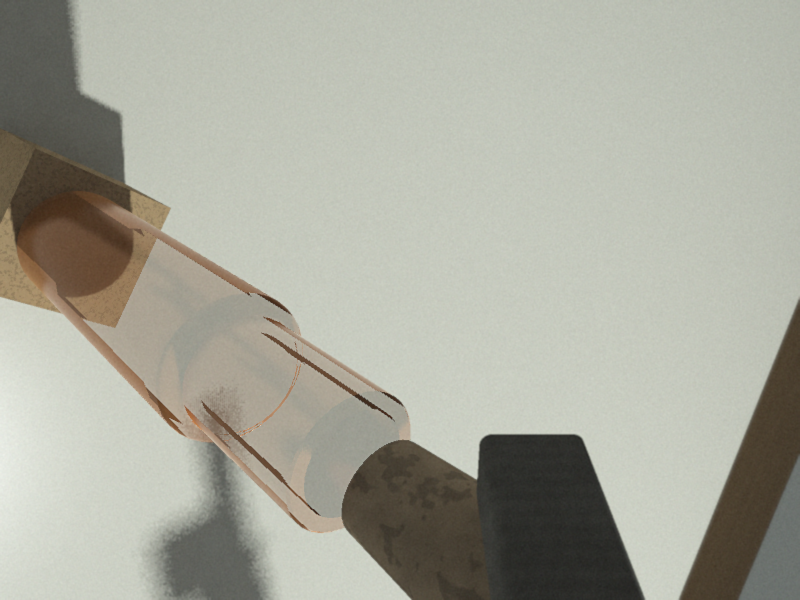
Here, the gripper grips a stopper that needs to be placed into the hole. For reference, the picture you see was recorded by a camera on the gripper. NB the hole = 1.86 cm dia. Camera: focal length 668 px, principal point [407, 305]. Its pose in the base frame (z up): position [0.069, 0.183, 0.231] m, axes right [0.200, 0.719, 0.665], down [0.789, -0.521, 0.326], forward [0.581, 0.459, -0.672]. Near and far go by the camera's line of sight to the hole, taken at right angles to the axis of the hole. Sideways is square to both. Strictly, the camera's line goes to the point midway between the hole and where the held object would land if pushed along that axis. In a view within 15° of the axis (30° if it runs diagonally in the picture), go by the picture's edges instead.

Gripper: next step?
It's lined up and straight, so slide it straight in.
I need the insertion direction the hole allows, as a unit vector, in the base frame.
[0.00, 0.00, -1.00]
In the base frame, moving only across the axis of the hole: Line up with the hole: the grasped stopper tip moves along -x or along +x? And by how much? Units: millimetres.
0 mm
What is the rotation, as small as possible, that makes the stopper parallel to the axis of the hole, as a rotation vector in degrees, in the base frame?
[0, 0, 0]
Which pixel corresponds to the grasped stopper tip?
[385, 488]
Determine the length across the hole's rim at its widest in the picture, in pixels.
123
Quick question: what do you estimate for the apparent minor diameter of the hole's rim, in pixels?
75
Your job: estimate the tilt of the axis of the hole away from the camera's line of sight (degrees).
51
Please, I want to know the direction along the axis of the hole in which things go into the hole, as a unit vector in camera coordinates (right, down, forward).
[-0.67, -0.33, 0.67]
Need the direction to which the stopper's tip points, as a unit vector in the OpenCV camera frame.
[-0.67, -0.33, 0.67]
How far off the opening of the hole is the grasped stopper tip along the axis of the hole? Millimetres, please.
8 mm
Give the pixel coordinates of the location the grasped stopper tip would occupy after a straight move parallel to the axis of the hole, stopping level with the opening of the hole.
[353, 464]
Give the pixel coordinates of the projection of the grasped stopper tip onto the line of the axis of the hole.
[385, 488]
